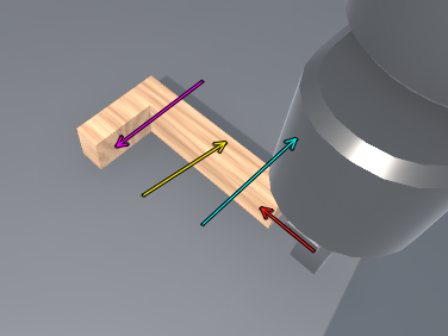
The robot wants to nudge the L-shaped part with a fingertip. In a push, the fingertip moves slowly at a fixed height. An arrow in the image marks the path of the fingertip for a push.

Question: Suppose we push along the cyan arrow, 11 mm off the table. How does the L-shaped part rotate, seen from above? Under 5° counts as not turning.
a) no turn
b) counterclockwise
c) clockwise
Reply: b
